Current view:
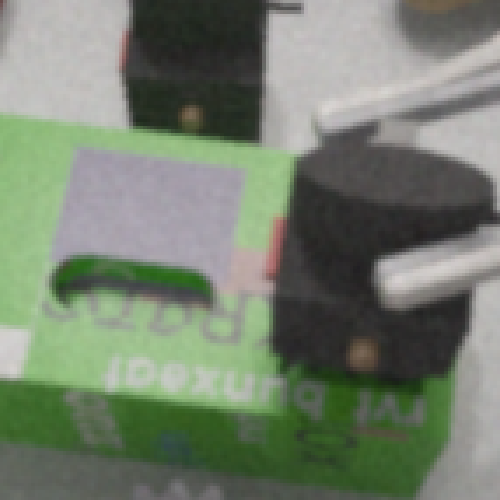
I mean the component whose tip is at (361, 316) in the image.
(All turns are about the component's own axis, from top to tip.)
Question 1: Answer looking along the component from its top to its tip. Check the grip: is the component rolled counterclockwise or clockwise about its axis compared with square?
Clockwise
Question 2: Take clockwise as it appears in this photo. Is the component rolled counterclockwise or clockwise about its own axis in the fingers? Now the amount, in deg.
26.9° clockwise
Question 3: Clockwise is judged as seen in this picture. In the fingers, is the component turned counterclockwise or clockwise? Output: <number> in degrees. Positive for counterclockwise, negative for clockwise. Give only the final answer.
-26.9
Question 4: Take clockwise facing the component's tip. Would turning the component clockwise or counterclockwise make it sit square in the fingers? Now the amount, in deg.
26.9° clockwise
